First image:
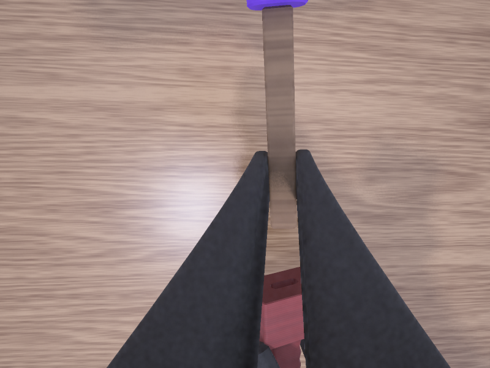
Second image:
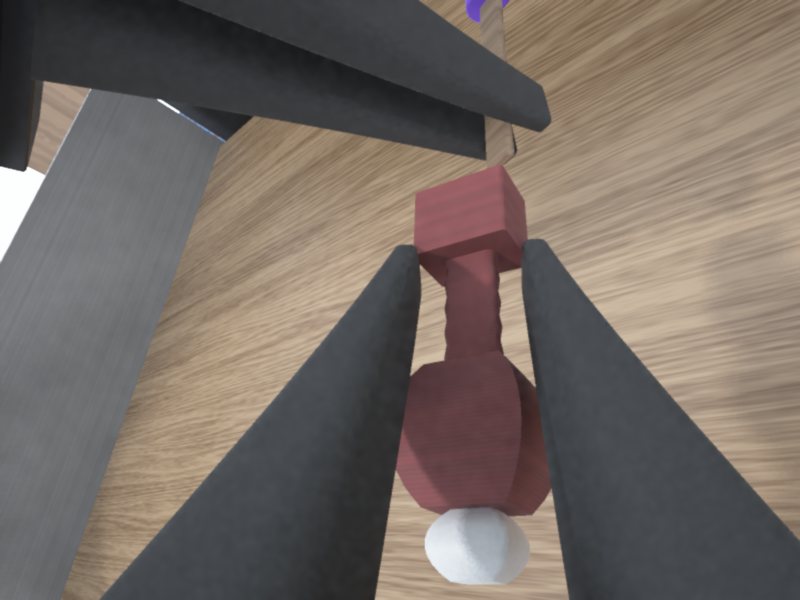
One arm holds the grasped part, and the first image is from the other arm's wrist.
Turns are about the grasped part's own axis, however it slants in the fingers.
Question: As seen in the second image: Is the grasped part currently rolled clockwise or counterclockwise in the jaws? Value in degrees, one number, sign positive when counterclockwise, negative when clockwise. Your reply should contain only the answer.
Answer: +22.6
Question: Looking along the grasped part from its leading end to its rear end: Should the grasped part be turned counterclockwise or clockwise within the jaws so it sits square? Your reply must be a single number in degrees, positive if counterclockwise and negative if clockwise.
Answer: +22.6
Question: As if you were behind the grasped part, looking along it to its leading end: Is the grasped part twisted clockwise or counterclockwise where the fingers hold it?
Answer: counterclockwise
